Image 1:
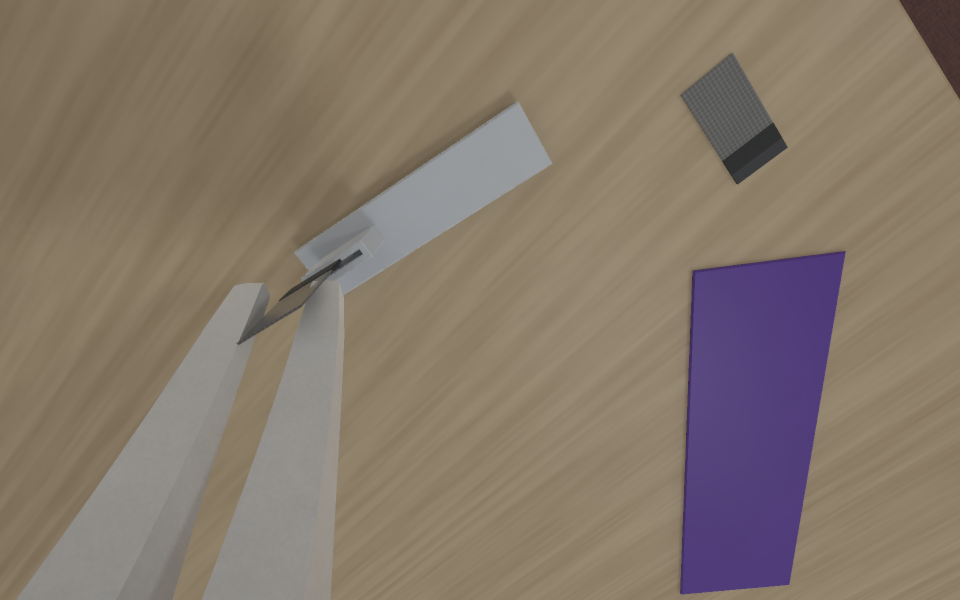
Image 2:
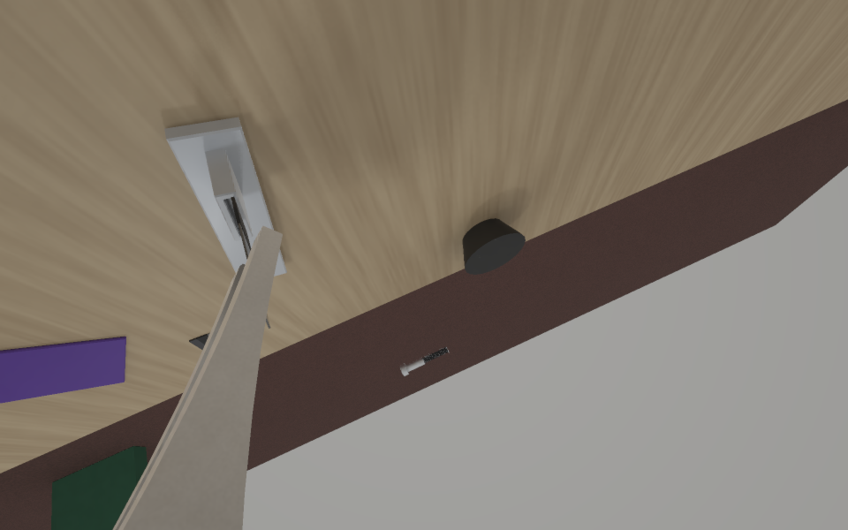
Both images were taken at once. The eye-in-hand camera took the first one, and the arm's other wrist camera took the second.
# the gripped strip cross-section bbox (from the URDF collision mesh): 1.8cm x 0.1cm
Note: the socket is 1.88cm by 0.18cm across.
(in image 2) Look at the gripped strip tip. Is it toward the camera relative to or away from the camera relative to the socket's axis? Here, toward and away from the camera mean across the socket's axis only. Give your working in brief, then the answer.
Image 2: tip at [239, 215], socket at [235, 218]
Image 1: tip at [316, 274], socket at [335, 268]
Let g be the gap along the axis, d the offset away from image 2's camera, and s the offset to the right in image 2
s ≈ 1.3 mm
In image 2 it looks -0.8 mm out along the axis: 0.76 g + 0.65 d = -0.8
In image 1 it looks 5.2 mm out along the axis: 0.43 g - 0.86 d - 0.29 s = 5.2
Solving: g = 3.1 mm, d = -4.9 mm
Answer: toward
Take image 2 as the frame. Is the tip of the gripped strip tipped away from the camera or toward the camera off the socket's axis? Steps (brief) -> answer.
Tip at [239, 215]
10 mm back along its center line: [245, 241]
If it were straight, that would be at [245, 240]
The difference has a component of 0.8 px away from the camera
At about 2.06 px/mm, that's 0.8 / 2.06 = 0.4 mm
Its rear end leans asin(0.4 / 10) = 2° that way, so its tip points toward the camera
Answer: toward
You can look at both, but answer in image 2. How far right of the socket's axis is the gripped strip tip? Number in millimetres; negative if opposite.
1.3
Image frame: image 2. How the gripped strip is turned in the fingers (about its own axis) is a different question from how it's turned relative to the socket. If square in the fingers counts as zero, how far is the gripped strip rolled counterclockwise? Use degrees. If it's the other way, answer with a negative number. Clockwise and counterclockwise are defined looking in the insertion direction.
29
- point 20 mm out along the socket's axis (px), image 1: [313, 292]
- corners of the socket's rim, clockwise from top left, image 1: [310, 281], [358, 249], [362, 254], [313, 286]
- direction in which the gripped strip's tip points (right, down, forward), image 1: [-0.03, -0.37, 0.93]
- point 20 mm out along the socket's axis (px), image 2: [247, 268]
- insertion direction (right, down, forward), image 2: [-0.39, -0.80, 0.45]
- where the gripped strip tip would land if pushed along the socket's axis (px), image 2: [237, 207]
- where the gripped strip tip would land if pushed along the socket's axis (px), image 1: [319, 271]
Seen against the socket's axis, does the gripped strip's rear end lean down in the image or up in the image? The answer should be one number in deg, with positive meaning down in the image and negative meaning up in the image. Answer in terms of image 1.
-1
